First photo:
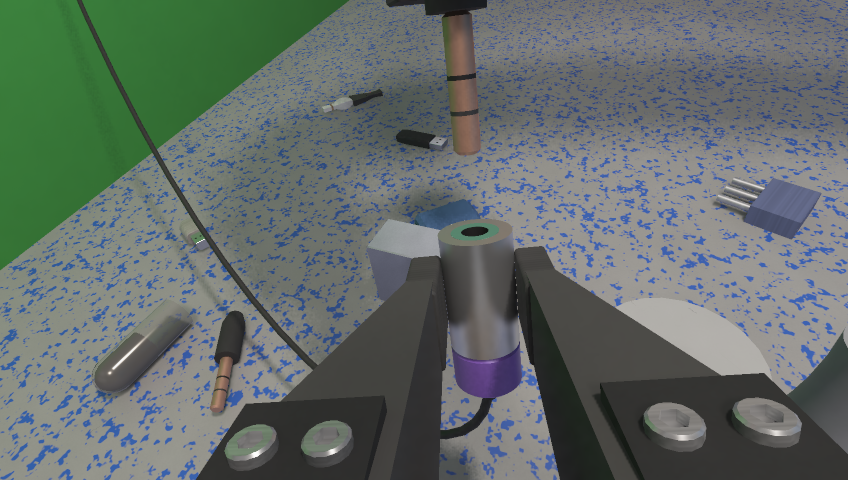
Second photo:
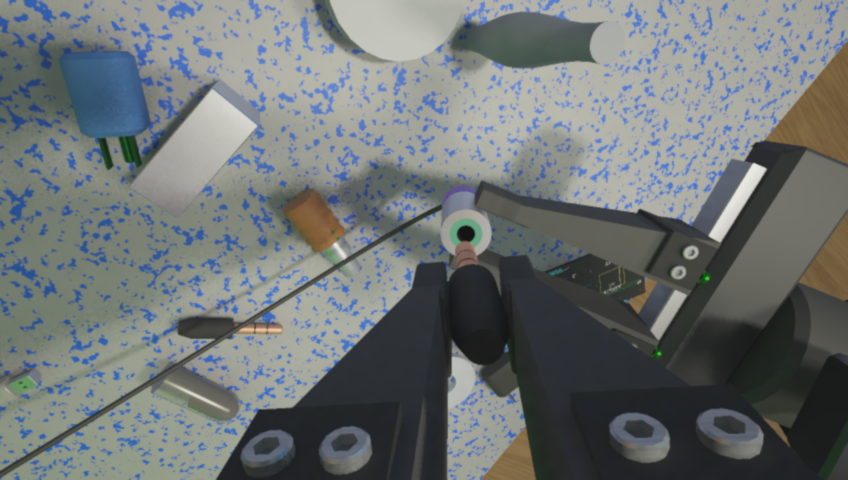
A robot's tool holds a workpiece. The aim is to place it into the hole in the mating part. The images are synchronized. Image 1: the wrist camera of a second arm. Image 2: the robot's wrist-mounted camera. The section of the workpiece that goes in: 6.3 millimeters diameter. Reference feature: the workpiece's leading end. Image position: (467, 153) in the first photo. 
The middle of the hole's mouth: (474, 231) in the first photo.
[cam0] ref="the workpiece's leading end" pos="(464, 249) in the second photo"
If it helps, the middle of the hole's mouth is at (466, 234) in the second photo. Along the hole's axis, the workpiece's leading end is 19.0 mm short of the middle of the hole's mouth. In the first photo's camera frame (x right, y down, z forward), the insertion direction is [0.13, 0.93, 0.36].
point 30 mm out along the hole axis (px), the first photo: (462, 105)
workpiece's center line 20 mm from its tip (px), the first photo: (460, 62)
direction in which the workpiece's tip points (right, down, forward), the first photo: [0.11, 0.92, 0.38]
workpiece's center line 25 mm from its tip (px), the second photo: (470, 279)
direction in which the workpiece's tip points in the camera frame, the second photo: [0.02, -0.30, 0.95]
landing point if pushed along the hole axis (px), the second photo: (462, 232)
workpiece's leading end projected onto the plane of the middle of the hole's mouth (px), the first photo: (474, 229)
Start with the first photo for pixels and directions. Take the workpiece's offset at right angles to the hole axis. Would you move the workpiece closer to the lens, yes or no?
Yes
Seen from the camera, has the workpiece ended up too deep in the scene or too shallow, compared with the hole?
Too deep
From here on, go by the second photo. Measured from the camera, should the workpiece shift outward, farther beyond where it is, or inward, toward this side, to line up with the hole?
Outward
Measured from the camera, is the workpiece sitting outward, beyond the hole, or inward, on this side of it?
Inward
